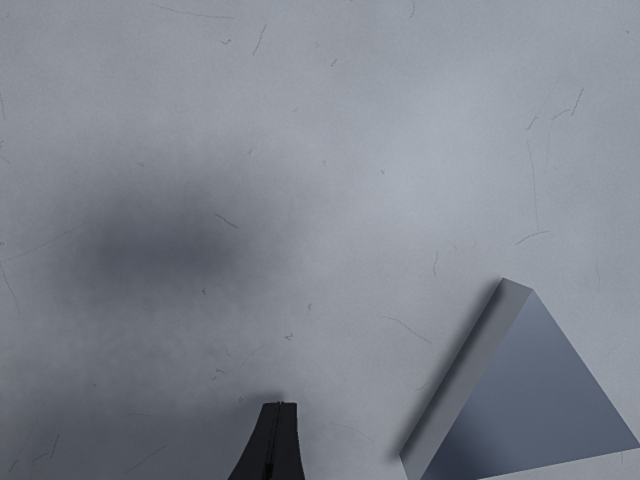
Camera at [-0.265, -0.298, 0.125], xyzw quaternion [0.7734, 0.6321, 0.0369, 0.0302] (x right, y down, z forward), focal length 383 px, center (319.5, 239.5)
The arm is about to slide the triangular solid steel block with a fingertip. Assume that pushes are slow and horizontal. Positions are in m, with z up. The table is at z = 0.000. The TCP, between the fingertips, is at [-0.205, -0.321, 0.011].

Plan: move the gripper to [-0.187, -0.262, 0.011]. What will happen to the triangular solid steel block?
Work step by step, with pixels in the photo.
The push goes from [280, 408] to [476, 424].
In the photo, it goes mostly right.
The center of mass is at [513, 396]. Projected to the push's height, it's at [516, 399].
The push's line passes below the center of mass.
Pushing right, below the center of mass, turns it counterclockwise.
Answer: It slides, and turns counterclockwise by about 20° (seen from above).

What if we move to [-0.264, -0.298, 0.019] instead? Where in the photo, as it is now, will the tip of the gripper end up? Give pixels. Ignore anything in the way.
[312, 206]

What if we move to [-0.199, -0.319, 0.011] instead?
[291, 426]

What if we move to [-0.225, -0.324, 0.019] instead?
[252, 360]

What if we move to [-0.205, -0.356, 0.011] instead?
[168, 431]

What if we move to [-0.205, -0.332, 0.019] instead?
[240, 430]
